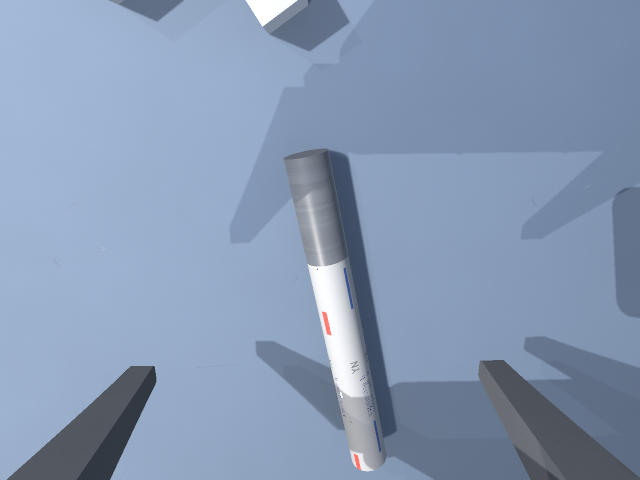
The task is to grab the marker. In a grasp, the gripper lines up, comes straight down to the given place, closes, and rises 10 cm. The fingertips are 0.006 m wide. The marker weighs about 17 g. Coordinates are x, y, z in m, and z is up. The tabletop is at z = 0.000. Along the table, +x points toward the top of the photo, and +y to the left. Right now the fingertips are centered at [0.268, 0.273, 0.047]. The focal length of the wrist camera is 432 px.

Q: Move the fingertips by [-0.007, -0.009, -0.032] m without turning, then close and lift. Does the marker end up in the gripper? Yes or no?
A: No

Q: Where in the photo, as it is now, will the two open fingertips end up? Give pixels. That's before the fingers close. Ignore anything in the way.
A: [208, 337] and [469, 333]
